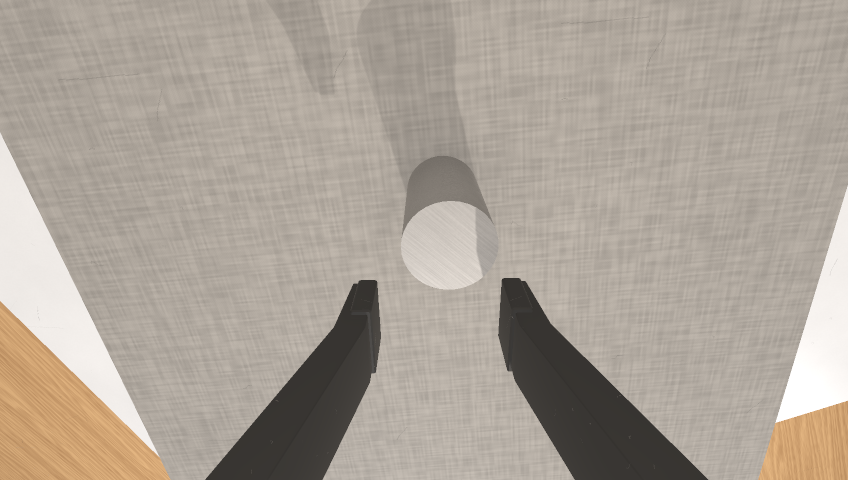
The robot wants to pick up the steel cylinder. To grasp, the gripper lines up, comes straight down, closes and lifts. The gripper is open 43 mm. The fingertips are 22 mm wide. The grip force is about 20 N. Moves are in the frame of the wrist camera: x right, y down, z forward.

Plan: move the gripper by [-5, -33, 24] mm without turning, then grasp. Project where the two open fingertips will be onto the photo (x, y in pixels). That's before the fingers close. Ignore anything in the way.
[373, 221] and [477, 219]

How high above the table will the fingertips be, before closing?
42 mm

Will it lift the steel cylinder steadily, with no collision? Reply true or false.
false
